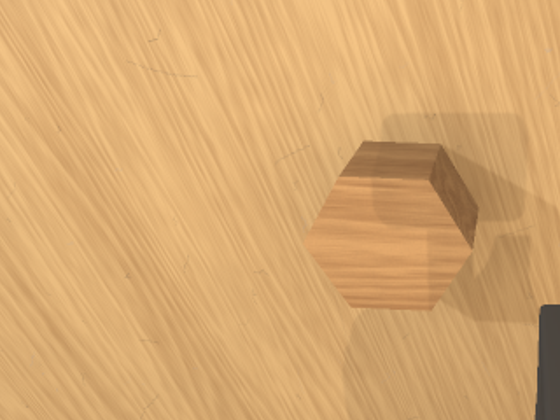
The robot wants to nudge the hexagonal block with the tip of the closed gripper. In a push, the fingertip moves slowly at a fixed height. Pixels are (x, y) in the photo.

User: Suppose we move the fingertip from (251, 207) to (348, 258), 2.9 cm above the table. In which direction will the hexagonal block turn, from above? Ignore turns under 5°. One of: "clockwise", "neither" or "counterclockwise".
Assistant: counterclockwise

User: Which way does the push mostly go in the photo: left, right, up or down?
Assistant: right
